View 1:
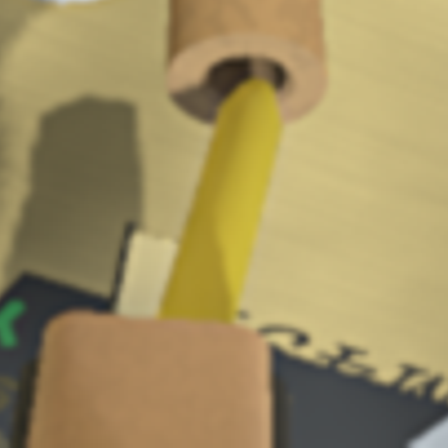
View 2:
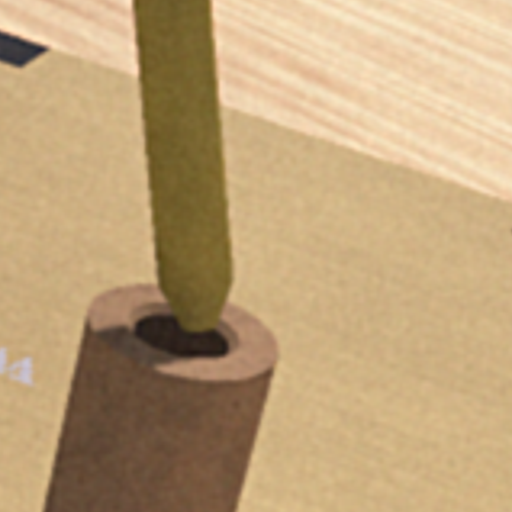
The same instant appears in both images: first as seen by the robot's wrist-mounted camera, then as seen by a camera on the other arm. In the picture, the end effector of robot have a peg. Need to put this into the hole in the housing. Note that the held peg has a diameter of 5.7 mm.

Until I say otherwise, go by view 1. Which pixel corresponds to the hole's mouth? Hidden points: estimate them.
[246, 83]
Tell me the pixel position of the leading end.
[259, 91]
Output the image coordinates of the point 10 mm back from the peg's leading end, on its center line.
[232, 187]
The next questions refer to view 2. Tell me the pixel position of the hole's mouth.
[183, 330]
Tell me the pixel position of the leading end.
[199, 325]
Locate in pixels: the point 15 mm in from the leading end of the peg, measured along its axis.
[182, 128]
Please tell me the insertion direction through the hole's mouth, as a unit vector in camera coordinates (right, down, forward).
[-0.17, 0.87, 0.46]
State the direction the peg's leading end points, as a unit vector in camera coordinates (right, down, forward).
[0.11, 0.95, 0.29]
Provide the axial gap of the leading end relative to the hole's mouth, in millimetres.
0.6 mm
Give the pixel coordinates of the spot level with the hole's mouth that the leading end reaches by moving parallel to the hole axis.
[197, 332]
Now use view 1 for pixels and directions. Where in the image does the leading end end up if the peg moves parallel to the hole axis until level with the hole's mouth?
[259, 84]
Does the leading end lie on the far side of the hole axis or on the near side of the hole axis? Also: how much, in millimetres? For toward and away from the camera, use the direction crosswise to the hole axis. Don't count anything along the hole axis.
Far side, 0.1 mm
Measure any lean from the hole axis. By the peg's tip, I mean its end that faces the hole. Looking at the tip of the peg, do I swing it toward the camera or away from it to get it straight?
Toward
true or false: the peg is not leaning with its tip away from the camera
false
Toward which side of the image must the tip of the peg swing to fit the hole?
Left
